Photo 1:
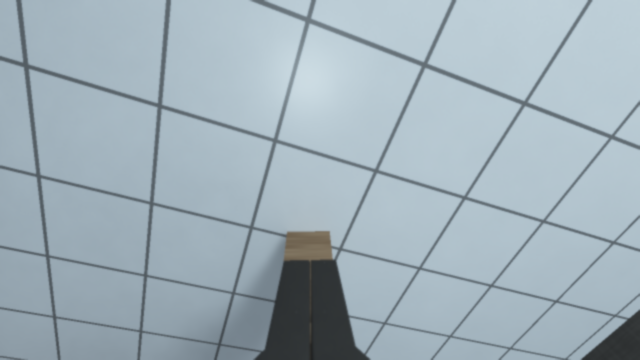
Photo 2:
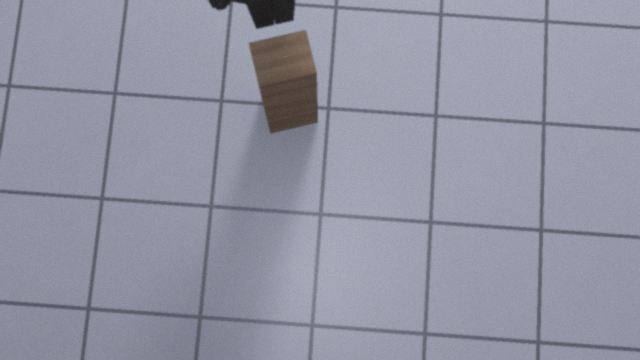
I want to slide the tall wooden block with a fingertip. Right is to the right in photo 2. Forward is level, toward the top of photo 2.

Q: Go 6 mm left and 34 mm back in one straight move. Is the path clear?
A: No.
